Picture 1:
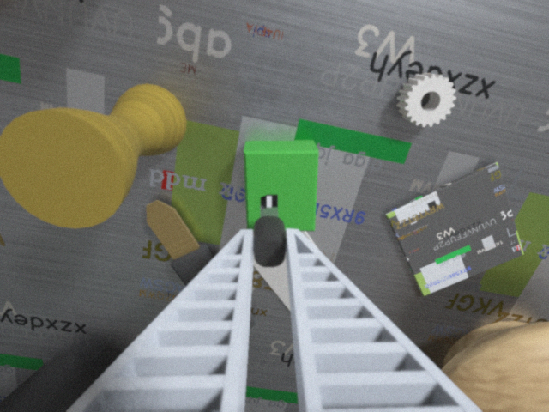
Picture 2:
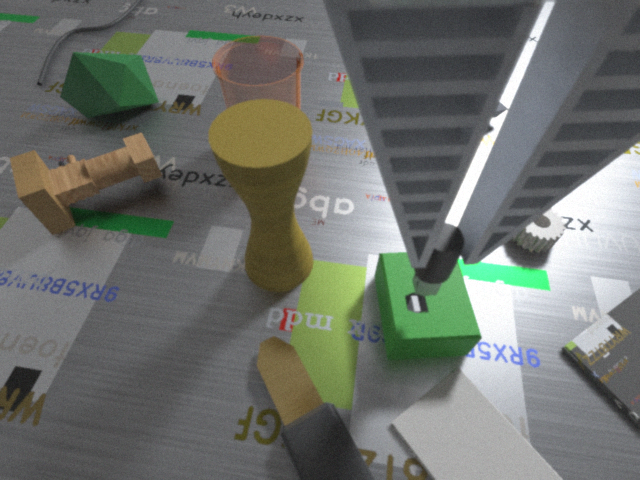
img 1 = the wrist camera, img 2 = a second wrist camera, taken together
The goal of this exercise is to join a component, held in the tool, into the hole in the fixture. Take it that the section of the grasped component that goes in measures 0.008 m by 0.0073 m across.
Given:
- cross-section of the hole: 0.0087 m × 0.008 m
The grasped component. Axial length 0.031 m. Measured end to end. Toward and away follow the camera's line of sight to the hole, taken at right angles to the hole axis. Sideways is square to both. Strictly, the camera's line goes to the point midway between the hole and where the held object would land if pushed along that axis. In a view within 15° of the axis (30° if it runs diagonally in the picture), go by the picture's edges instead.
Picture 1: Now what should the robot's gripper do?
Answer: It's lined up and straight, so push it straight in.
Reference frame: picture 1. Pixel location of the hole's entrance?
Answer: [269, 203]
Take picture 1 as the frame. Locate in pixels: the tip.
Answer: [269, 215]
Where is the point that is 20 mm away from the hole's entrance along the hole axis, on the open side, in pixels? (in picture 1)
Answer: [269, 223]
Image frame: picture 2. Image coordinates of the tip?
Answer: [423, 286]
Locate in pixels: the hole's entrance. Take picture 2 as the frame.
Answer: [416, 302]
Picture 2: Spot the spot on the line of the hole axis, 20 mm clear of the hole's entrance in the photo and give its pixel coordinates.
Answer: [427, 276]
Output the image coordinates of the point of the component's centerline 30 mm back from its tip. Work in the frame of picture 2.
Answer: [445, 237]
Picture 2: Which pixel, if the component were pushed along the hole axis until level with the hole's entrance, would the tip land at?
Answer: [416, 302]
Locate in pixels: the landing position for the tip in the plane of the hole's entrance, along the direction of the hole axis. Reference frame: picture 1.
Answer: [269, 203]
